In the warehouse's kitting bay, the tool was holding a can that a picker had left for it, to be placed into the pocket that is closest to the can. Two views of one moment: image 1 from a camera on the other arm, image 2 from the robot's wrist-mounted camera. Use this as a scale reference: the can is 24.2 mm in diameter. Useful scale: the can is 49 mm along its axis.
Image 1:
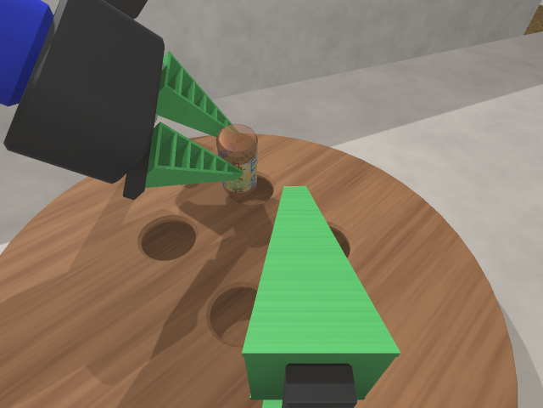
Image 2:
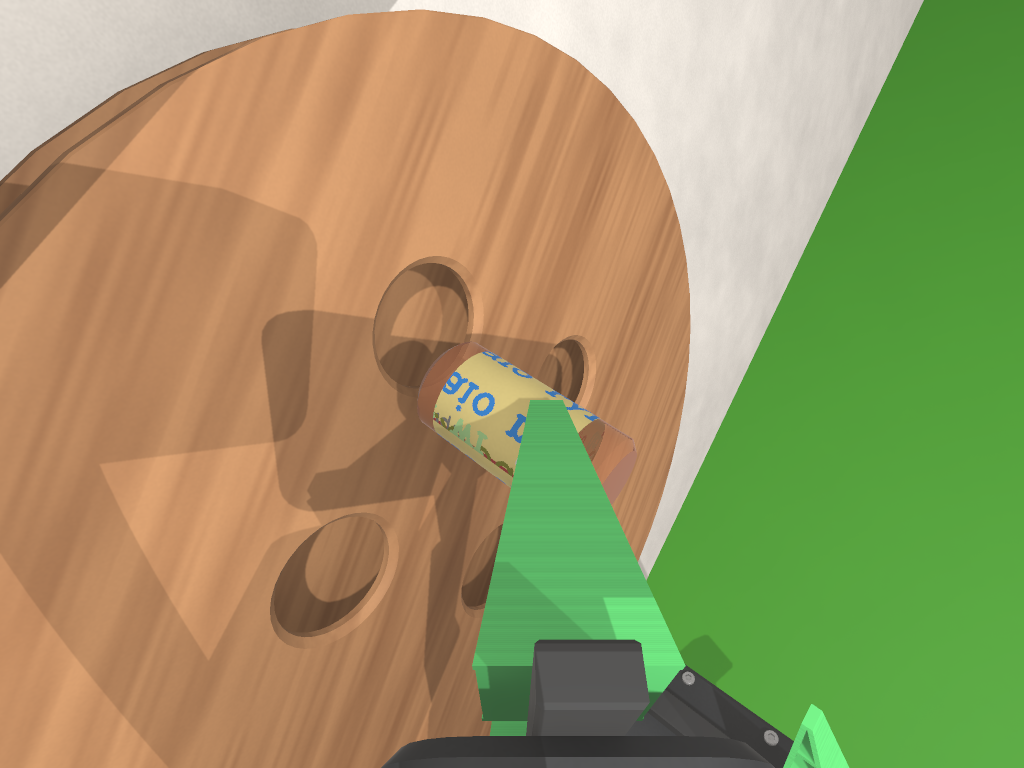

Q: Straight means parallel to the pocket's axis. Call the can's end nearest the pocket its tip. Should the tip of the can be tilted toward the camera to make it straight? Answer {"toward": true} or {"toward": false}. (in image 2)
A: {"toward": false}

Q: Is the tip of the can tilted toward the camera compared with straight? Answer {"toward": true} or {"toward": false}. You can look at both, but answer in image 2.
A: {"toward": true}

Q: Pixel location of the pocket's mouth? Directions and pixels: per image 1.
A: (250, 187)

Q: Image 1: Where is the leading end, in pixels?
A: (239, 183)

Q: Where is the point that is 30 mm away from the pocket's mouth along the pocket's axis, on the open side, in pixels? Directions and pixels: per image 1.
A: (251, 154)

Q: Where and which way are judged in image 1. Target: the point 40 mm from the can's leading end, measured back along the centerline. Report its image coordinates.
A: (237, 147)

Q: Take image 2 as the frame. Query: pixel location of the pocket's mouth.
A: (433, 328)

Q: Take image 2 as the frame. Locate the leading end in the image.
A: (447, 380)

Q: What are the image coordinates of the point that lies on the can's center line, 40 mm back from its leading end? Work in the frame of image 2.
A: (575, 467)

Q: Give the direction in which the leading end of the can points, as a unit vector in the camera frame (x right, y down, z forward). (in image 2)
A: [-0.76, -0.48, 0.43]

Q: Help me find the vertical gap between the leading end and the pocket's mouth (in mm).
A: 11.0 mm

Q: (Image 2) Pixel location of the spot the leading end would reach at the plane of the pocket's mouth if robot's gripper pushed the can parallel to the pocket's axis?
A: (419, 369)

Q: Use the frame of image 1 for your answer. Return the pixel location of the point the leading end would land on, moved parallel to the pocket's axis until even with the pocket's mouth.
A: (239, 194)
